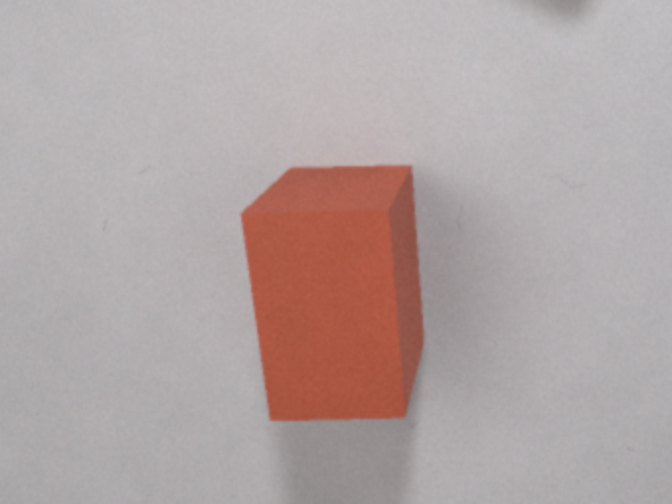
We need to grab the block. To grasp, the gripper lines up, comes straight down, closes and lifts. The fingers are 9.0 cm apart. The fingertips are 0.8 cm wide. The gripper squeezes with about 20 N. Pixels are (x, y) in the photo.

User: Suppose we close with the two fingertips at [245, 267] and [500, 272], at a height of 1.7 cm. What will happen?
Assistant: It's held firmly, and lifts cleanly.
